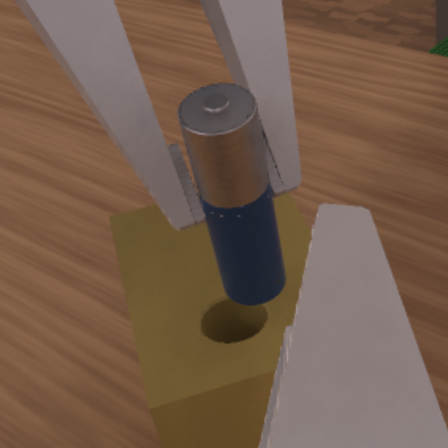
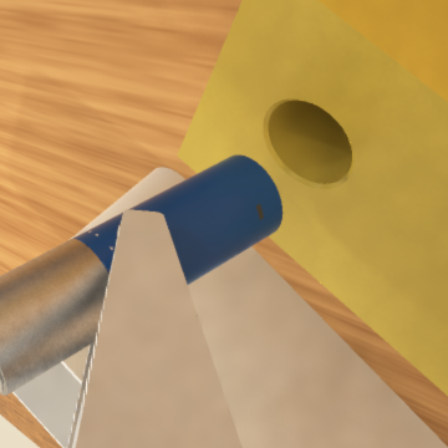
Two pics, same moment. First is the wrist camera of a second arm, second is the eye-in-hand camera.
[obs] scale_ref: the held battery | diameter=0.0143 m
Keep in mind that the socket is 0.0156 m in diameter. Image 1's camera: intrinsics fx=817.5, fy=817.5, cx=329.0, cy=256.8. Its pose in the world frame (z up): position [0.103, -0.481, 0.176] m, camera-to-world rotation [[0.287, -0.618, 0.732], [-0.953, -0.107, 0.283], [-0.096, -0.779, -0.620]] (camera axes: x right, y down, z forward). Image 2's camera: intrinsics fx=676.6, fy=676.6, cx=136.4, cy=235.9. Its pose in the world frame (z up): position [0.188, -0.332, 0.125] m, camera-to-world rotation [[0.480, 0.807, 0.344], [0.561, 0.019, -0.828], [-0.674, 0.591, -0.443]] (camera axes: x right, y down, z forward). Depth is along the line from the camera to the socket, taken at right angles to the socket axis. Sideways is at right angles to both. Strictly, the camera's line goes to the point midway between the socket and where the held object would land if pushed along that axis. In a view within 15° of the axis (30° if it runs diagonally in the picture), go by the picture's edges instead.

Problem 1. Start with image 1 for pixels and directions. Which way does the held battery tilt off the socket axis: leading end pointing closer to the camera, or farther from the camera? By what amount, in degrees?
11 degrees farther

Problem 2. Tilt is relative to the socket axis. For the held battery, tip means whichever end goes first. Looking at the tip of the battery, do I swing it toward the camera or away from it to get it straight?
Toward

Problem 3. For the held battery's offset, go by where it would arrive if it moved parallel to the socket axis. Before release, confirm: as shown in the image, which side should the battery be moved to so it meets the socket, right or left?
Left
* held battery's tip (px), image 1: (254, 281)
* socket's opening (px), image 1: (233, 317)
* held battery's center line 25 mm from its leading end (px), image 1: (237, 204)
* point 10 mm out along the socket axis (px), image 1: (226, 284)
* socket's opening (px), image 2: (306, 145)
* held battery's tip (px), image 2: (251, 194)
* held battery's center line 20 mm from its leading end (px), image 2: (155, 248)
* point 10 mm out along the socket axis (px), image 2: (269, 179)
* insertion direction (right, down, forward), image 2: [0.67, -0.59, 0.44]
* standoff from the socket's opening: 9.7 mm
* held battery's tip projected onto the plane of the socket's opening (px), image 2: (286, 162)
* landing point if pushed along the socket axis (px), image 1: (261, 312)
